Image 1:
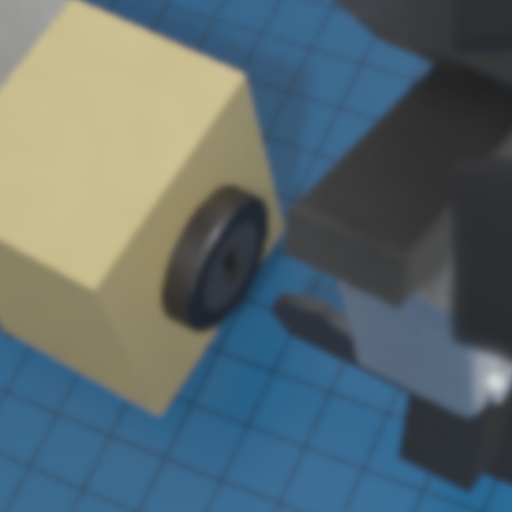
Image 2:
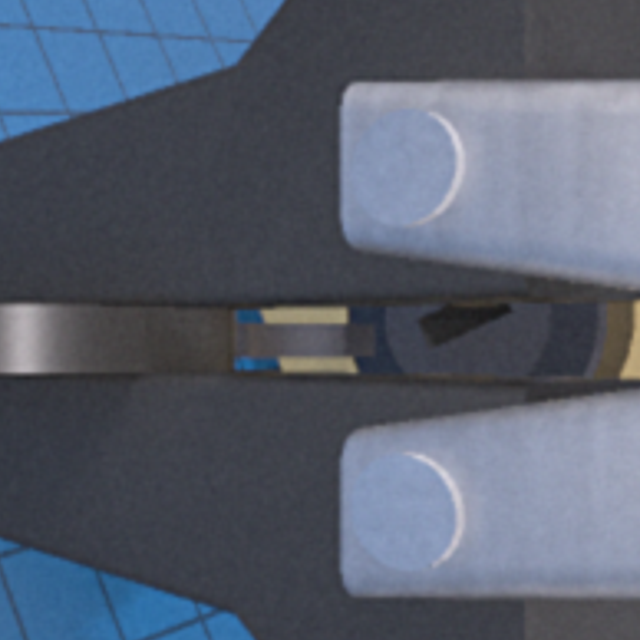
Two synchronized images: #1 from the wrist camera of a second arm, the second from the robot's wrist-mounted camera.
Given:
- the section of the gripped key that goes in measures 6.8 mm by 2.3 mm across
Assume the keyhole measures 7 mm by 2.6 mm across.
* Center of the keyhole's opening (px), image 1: [231, 266]
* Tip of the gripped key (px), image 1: [276, 302]
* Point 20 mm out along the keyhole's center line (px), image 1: [360, 330]
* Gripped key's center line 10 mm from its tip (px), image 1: [340, 333]
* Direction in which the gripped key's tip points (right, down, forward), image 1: [-0.87, -0.38, 0.32]
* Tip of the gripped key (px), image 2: [361, 340]
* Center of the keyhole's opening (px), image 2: [463, 316]
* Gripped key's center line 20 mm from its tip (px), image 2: [182, 340]
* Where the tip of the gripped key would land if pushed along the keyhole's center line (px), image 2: [410, 340]
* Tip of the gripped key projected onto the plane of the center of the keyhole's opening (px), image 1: [236, 282]

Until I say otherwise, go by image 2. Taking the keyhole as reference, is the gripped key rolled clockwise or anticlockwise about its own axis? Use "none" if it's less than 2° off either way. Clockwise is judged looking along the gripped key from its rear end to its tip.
Clockwise

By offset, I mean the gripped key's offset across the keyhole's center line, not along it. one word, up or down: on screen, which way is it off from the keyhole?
down

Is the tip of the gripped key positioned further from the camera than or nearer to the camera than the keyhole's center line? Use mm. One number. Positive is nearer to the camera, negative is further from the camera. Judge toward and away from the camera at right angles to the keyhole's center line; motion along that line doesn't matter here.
-4.2

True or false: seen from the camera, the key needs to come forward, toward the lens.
True
